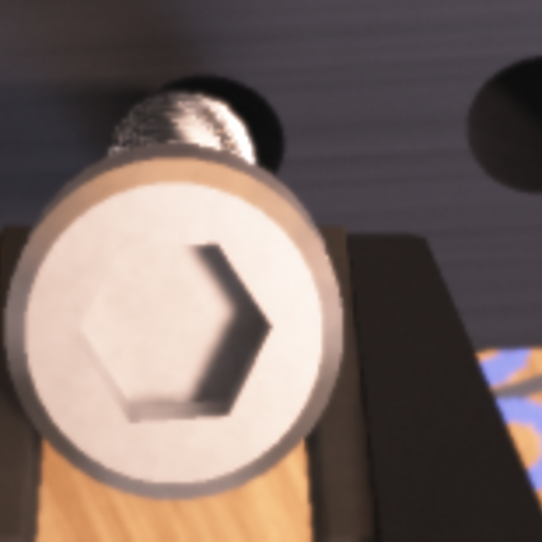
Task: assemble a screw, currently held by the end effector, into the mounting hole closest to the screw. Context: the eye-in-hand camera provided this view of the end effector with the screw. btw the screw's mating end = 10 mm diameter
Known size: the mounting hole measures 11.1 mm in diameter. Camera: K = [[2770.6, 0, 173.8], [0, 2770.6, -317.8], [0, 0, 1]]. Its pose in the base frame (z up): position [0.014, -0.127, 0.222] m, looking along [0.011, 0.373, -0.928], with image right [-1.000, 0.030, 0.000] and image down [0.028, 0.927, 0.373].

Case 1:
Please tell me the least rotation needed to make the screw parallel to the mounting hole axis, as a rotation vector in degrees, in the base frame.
[-25, 0, 0]

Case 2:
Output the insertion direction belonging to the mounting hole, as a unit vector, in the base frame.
[0.00, 0.00, -1.00]

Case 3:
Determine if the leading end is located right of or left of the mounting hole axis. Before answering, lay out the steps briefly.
Leading end at [179, 163], mounting hole at [204, 145]
Gap along the axis ≈ 3.3 mm
Pushed straight in, it lands at [179, 138]
Its miss has a component of 25.6 px left
Scale that way ≈ 14.47 px/mm
Offset = 25.6 / 14.47 = 1.8 mm
So: left

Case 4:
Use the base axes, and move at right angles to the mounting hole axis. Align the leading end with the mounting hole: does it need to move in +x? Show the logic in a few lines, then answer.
Move right ≈ 1.8 mm, along [-1.00, 0.02, 0.00]
Move away from the camera ≈ 0.6 mm, along [0.02, 1.00, 0.00]
x: 1.8 × -1.0 + 0.6 × 0.02 = -1.8 mm
So: no

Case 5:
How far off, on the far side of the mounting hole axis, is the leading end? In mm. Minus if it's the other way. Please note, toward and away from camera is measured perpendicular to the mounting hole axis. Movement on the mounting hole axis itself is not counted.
-0.6

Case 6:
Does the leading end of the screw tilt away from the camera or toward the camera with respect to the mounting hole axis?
away
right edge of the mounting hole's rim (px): [284, 144]
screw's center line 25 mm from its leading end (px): [177, 215]
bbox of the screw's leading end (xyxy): [109, 92, 249, 234]
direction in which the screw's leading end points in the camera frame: [0.01, 0.05, 1.00]
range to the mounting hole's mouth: 19.4 cm
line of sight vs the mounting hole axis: 31°
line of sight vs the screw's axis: 7°
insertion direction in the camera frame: [0.00, -0.37, 0.93]
